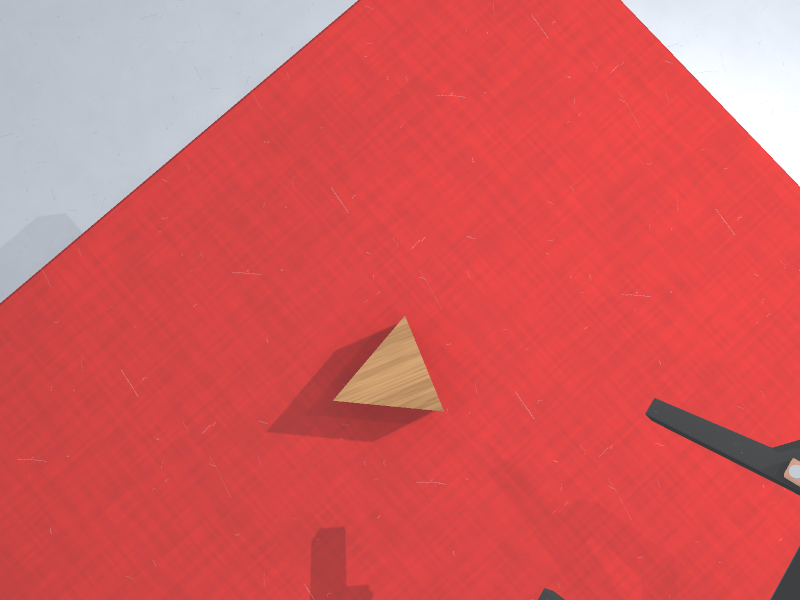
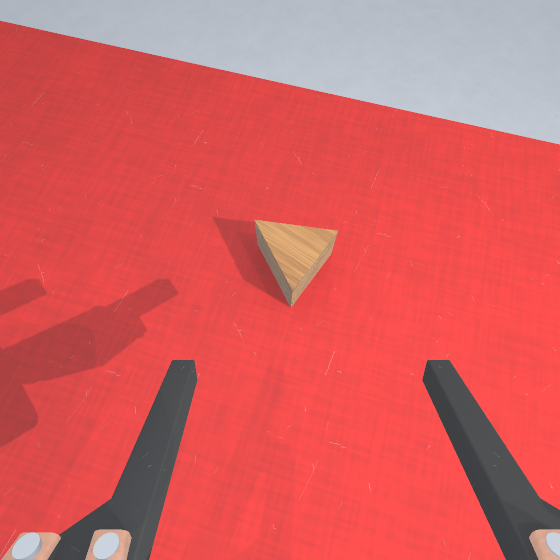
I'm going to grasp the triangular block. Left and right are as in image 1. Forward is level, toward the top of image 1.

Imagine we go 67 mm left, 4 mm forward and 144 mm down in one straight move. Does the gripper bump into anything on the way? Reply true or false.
true
